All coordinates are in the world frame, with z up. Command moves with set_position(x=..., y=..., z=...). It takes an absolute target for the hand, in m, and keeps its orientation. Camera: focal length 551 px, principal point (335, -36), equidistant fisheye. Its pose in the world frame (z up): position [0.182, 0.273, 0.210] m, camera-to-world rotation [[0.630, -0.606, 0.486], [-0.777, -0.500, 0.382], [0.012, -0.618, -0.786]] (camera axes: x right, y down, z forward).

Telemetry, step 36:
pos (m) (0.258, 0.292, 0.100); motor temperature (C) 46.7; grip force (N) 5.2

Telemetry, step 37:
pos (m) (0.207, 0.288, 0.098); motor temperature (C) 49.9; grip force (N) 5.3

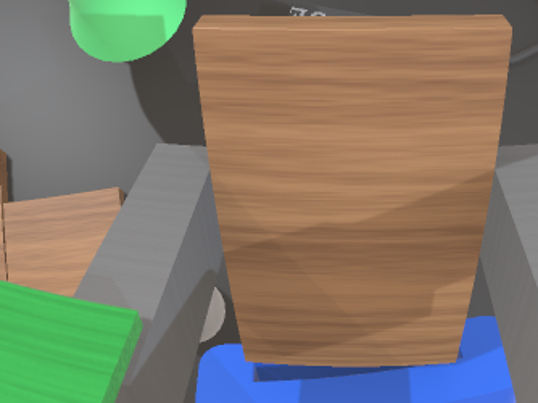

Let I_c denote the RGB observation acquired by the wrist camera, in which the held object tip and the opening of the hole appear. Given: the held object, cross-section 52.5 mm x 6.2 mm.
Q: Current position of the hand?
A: (0.207, 0.288, 0.098)

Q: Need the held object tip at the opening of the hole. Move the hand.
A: set_position(x=0.207, y=0.285, z=0.096)

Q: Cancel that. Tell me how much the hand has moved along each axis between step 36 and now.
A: (-0.051, -0.004, -0.002)
